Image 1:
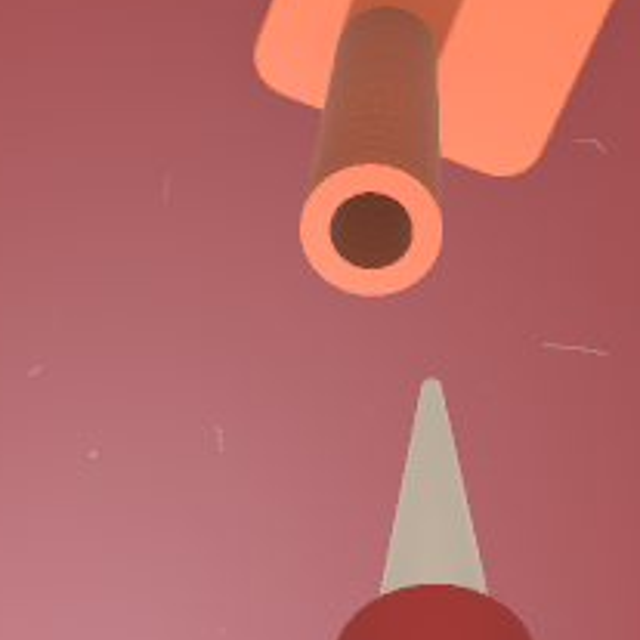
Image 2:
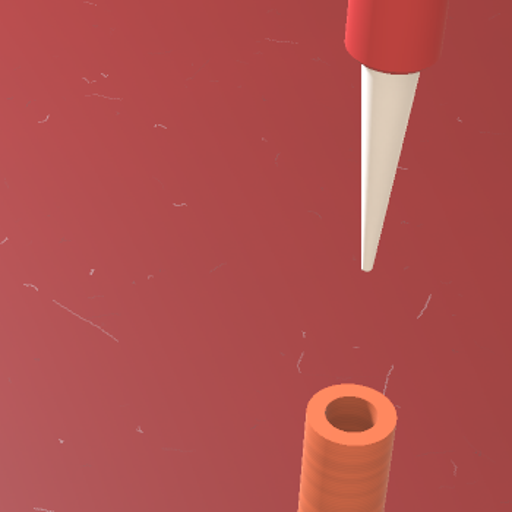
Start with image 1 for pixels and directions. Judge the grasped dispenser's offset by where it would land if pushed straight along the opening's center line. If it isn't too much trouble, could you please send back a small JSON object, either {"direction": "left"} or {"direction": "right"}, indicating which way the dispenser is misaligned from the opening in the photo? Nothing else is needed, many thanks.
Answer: {"direction": "right"}
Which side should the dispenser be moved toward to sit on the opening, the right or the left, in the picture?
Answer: left
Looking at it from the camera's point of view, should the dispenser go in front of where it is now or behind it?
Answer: behind
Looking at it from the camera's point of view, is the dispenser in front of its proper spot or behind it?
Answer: front
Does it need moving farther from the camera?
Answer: Yes.
